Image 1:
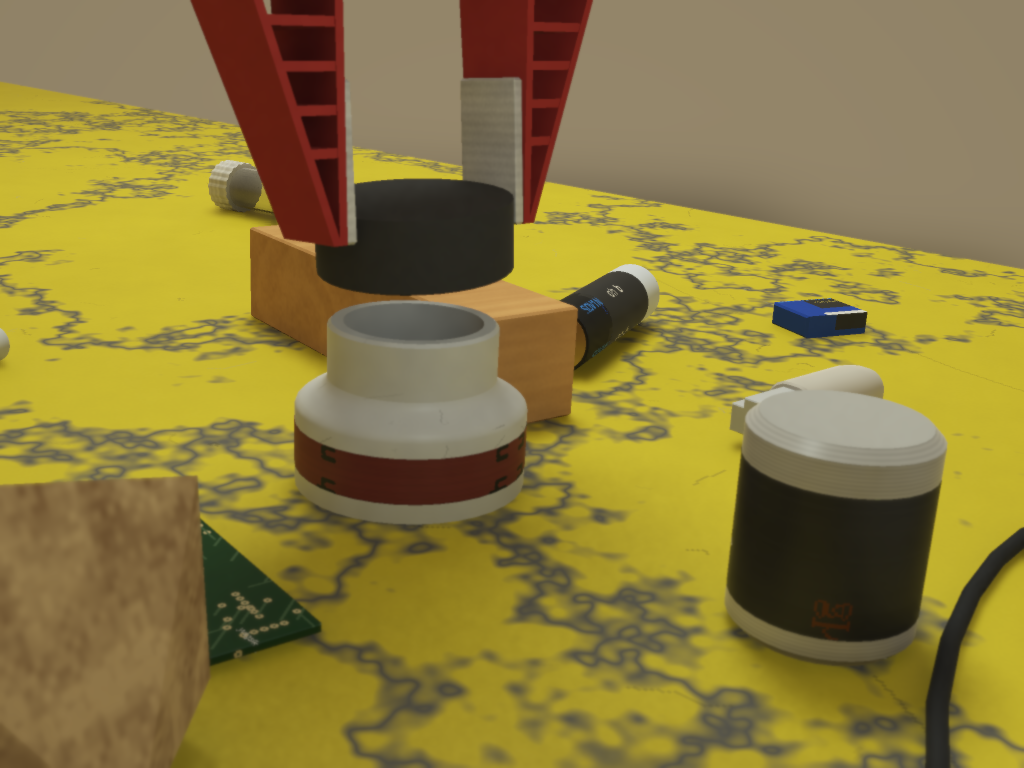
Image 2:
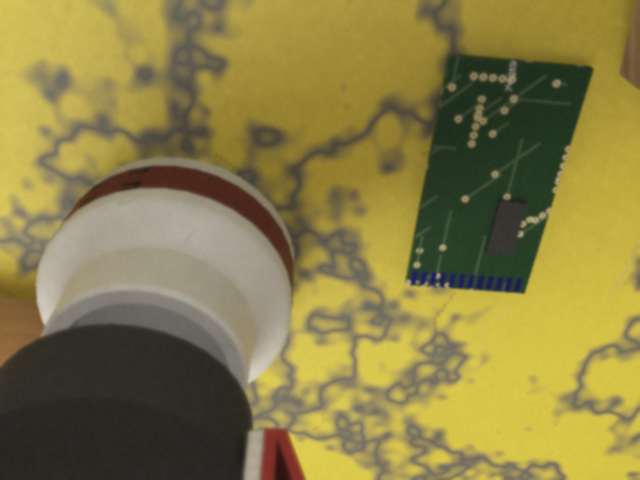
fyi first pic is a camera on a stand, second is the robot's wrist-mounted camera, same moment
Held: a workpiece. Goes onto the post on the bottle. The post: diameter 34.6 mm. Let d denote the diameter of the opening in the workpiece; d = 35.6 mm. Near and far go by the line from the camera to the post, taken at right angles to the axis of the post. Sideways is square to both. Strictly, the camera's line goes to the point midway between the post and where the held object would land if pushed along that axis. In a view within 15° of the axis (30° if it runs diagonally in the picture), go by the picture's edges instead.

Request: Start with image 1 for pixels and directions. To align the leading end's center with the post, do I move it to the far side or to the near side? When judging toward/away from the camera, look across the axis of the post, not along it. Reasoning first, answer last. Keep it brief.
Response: Image 1: leading end at x=415, y=267, post at x=414, y=320
Image 2: leading end at x=122, y=425, post at x=143, y=372
Let g be the gap along the axis, d the offset away from image 1's camera, and s the offset to the right in image 1
s ≈ 0.1 mm
In image 1 it looks 10.6 mm out along the axis: 0.96 g + 0.26 d = 10.6
In image 2 it looks 8.2 mm out along the axis: 0.7 g + 0.68 d - 0.21 s = 8.2
Solving: g = 10.8 mm, d = 1.0 mm
Answer: near side
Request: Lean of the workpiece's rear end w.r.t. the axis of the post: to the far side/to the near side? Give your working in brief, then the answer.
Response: If it were straight, the workpiece would be seen about 77° from end-on
It's seen about 75° from end-on
Its rear end leans 77 - 75 = 2° to the near side, so its leading end points to the far side
Answer: near side
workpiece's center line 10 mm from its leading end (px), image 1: x=414, y=218
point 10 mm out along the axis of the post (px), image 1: x=415, y=272
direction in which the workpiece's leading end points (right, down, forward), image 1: [0.00, 0.94, 0.35]
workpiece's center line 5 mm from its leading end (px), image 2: x=116, y=451
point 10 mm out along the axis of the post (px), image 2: x=128, y=417
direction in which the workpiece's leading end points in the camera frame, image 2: [-0.07, -0.51, 0.86]
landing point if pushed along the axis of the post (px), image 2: x=139, y=376
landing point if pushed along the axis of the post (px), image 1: x=414, y=319
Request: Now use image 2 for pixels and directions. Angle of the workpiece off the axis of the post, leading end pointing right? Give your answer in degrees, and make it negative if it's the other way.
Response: -4
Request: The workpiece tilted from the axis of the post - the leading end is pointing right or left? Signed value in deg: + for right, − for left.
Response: -4
